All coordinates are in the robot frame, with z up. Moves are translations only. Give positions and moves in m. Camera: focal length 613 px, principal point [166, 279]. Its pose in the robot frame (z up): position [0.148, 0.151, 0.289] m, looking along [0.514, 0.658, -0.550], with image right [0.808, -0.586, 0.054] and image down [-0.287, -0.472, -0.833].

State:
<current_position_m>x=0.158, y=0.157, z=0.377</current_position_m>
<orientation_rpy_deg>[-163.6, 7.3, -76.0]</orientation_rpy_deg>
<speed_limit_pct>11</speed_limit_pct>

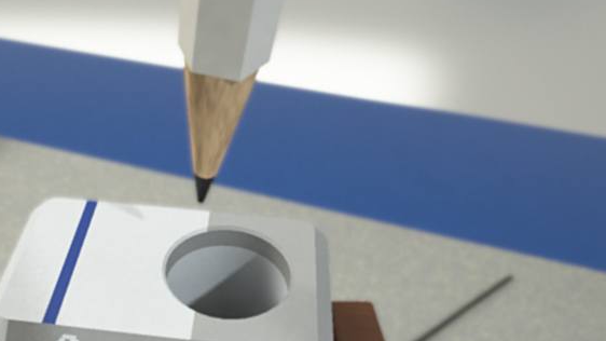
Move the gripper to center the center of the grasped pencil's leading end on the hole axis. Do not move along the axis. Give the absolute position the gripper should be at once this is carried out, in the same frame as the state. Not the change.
x=0.160, y=0.154, z=0.377
